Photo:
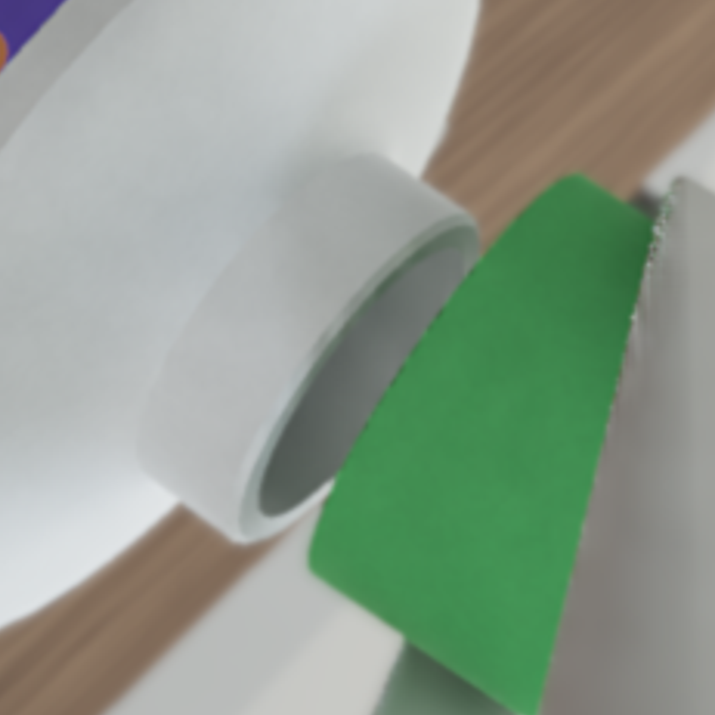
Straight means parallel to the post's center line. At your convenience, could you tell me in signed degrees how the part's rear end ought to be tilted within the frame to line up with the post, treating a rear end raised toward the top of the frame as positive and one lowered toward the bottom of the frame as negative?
-2°
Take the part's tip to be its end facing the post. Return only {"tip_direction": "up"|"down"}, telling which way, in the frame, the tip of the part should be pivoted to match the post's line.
{"tip_direction": "up"}
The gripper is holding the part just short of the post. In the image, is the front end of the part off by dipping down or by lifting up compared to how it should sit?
down
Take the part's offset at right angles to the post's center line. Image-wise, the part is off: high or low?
High
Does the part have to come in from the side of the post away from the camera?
No
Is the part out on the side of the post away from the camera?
No
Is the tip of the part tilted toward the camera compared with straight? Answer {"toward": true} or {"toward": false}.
{"toward": true}
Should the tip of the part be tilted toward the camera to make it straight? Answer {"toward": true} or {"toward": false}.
{"toward": false}
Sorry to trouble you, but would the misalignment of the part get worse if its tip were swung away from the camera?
No
